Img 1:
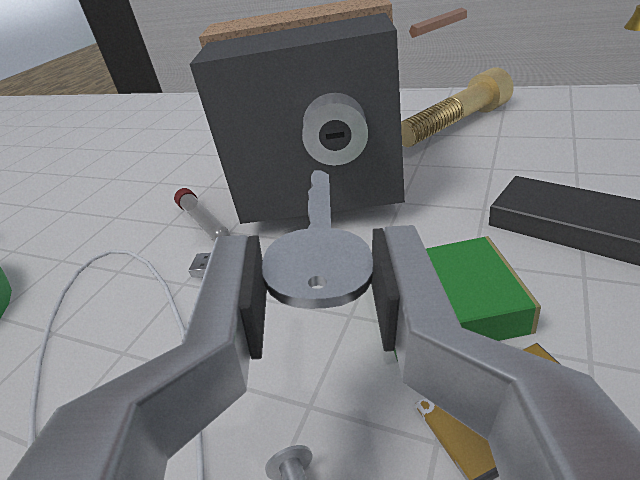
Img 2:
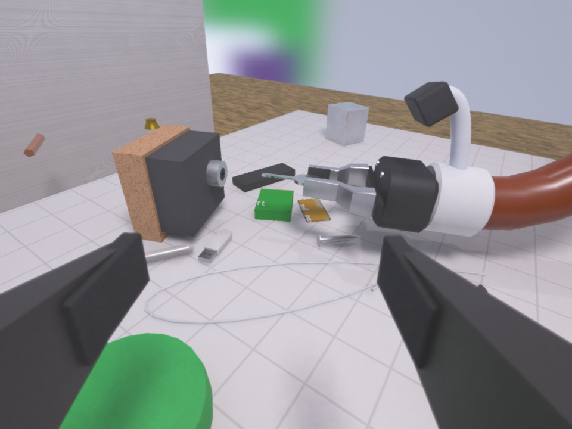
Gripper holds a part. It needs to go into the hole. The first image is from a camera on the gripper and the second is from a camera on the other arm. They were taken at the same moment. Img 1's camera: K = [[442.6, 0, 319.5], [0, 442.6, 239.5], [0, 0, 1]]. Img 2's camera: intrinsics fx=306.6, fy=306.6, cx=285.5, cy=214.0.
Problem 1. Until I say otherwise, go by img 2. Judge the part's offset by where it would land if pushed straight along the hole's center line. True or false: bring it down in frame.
True
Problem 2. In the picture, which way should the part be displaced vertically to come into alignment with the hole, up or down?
Down
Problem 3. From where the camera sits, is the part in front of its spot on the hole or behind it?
in front
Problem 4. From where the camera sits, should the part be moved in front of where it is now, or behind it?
behind
